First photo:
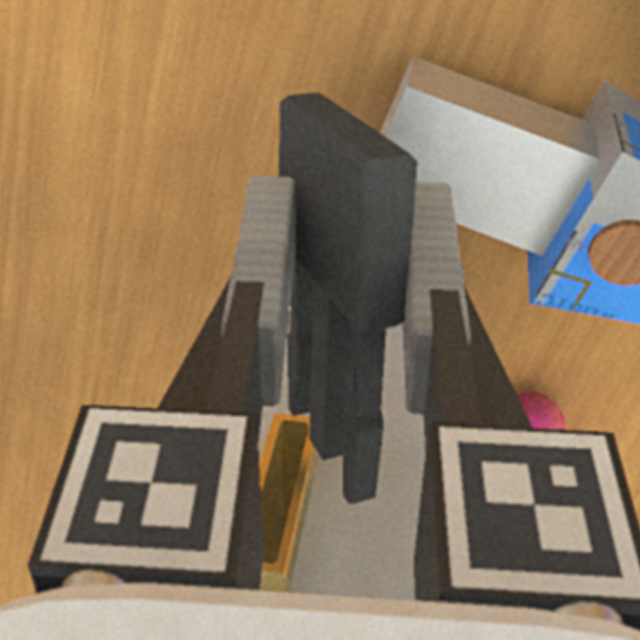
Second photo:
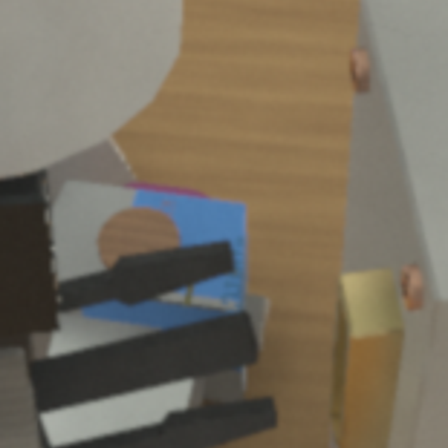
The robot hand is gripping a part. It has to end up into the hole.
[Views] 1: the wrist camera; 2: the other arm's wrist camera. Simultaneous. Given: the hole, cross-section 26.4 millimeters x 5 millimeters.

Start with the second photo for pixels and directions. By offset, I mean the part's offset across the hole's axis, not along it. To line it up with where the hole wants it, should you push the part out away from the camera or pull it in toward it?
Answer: Pull in
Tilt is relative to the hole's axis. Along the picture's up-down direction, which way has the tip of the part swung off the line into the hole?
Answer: Upward
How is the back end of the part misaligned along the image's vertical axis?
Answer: Tilted down
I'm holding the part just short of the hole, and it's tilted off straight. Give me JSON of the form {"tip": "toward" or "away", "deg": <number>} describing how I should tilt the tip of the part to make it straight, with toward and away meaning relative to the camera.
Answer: {"tip": "away", "deg": 9}
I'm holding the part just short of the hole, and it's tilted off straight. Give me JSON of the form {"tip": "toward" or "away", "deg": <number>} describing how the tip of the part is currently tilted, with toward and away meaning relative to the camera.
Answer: {"tip": "toward", "deg": 9}
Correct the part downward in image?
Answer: Yes
